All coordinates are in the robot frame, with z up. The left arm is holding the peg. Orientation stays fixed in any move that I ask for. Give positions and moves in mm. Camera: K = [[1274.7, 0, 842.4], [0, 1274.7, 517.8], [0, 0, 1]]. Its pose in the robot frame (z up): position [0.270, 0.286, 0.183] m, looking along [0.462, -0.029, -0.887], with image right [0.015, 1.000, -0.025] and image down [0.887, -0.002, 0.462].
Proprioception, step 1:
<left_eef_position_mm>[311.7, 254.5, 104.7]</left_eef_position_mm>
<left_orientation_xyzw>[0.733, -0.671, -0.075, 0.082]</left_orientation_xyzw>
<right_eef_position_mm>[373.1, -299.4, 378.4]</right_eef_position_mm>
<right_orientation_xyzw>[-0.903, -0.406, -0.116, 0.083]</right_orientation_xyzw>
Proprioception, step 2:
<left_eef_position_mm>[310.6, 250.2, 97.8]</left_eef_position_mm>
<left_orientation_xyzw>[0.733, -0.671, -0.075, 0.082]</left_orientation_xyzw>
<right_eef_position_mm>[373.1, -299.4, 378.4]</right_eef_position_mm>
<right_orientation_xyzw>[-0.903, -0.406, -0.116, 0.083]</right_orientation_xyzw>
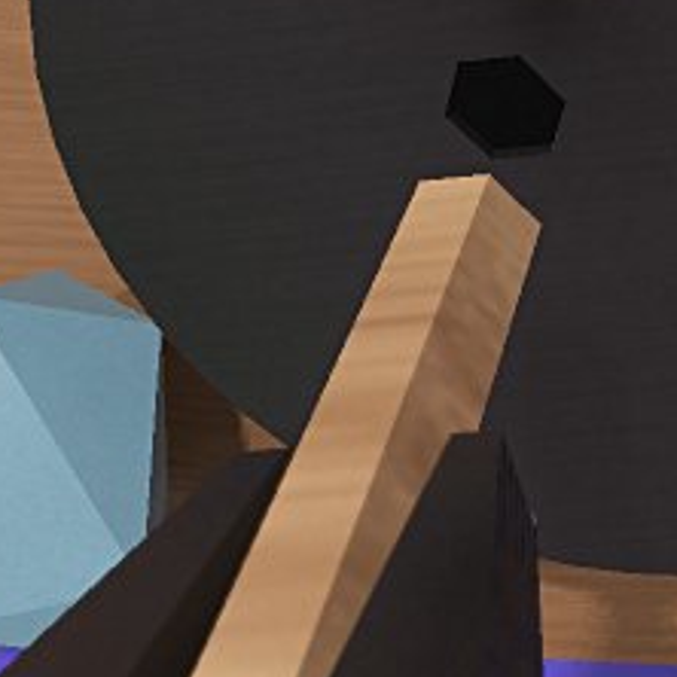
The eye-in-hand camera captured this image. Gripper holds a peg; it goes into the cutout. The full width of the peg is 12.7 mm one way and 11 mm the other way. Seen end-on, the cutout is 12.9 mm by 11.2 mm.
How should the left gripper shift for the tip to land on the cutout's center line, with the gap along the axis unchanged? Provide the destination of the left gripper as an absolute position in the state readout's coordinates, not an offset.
[310.7, 249.4, 97.8]
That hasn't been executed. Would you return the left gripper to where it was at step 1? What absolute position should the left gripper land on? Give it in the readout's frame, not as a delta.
[311.7, 254.5, 104.7]
